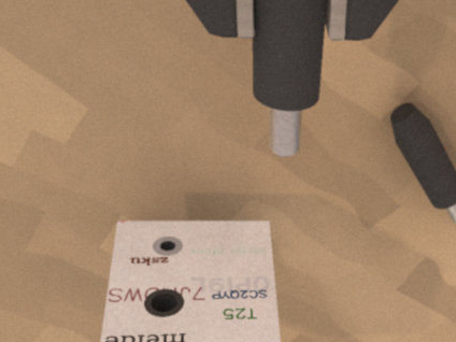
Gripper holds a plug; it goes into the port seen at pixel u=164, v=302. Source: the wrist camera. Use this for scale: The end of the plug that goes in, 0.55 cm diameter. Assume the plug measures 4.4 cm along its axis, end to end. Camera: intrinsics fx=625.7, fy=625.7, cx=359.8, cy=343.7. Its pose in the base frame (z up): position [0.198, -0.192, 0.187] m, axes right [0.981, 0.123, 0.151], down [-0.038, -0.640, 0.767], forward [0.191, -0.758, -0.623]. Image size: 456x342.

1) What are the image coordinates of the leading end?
(284, 151)
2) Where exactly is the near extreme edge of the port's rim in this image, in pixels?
(164, 312)
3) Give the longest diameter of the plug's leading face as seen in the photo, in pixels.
21
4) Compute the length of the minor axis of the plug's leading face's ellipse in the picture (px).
12
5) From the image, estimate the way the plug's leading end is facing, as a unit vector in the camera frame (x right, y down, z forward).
[-0.12, 0.64, 0.76]
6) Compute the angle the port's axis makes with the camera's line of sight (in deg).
44.0
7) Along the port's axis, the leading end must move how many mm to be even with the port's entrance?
42 mm
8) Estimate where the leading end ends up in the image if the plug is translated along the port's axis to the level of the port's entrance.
(278, 310)
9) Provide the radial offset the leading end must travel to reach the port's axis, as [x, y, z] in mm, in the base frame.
[-25.6, 0.0, -3.4]
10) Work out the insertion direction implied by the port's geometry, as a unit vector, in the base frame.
[0.00, -1.00, 0.00]
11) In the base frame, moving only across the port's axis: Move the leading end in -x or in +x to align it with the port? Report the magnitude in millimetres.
26 mm -x
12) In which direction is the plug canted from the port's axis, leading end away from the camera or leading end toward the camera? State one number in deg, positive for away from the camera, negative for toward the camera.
-0.1
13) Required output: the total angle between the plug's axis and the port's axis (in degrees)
0.1
